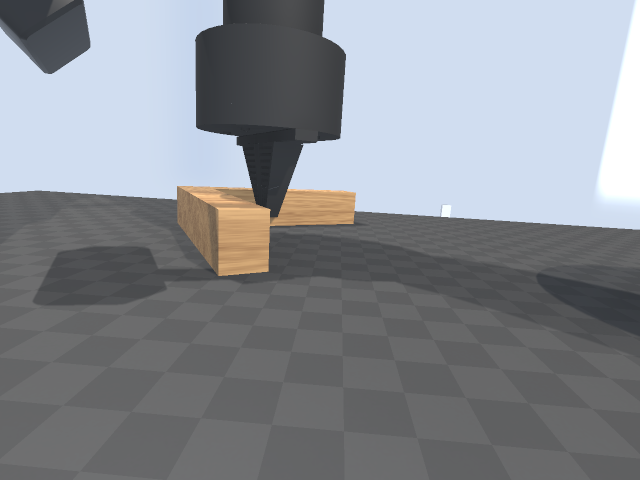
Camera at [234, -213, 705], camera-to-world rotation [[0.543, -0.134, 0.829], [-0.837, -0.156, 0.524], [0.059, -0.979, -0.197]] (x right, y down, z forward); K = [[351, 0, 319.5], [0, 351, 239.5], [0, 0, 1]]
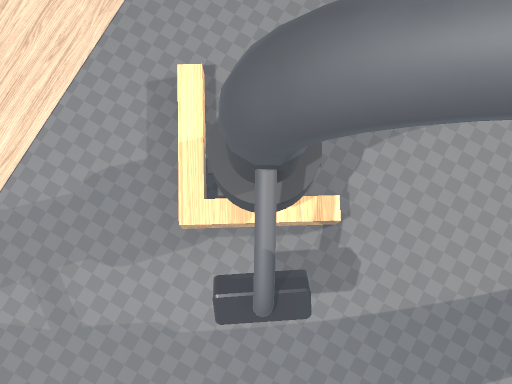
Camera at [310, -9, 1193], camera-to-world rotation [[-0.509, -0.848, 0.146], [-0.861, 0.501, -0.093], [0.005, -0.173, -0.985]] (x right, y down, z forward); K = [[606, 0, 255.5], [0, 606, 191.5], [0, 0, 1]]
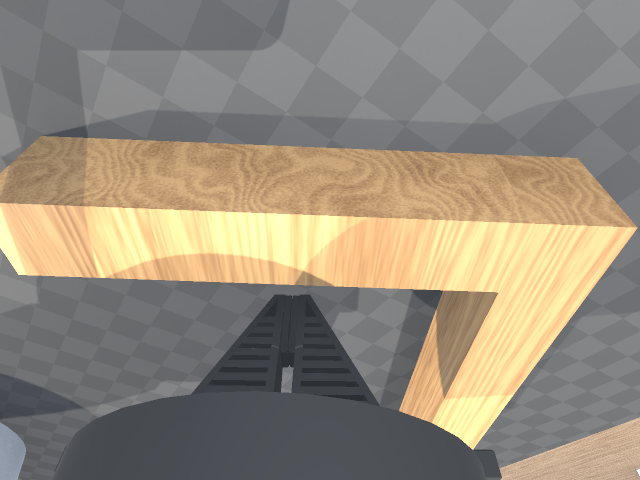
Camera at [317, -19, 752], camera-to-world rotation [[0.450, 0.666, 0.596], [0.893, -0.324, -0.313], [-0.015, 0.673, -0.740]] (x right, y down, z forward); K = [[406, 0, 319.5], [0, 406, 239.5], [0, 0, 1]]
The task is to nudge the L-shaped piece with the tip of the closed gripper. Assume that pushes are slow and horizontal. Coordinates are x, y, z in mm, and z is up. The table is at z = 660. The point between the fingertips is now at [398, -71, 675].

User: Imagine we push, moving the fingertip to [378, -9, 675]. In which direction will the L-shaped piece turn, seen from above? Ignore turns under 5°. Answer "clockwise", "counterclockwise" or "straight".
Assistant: clockwise

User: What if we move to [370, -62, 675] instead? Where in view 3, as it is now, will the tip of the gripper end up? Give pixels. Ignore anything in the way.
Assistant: [267, 229]

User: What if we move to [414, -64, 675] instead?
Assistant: [336, 326]

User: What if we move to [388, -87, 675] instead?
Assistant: [229, 299]

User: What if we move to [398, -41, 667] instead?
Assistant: [384, 252]

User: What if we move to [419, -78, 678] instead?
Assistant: [304, 352]
